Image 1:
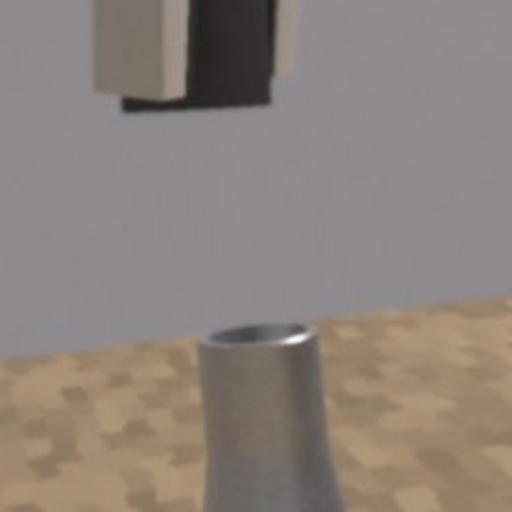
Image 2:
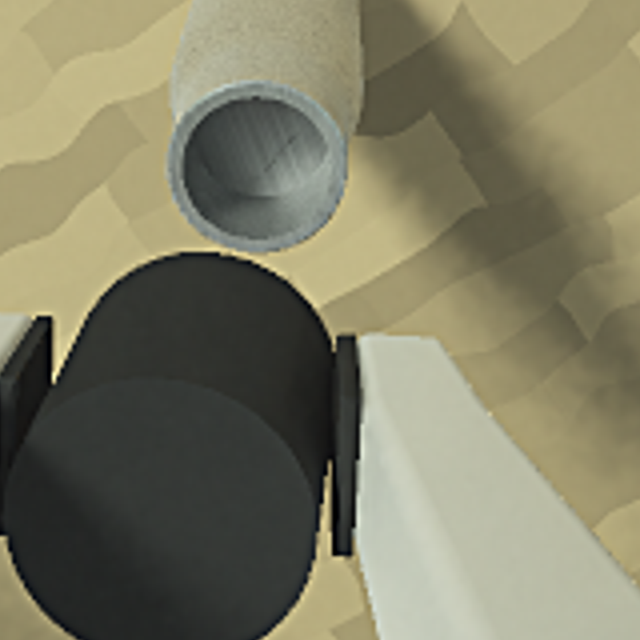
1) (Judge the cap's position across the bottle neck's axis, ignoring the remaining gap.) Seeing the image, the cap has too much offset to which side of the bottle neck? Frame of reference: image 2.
The left
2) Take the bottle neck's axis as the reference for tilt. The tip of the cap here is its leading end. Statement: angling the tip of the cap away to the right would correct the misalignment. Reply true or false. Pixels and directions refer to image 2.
false
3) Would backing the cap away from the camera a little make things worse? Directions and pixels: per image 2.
Yes
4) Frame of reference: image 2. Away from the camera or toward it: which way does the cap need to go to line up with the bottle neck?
toward
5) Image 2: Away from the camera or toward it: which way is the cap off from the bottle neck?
away
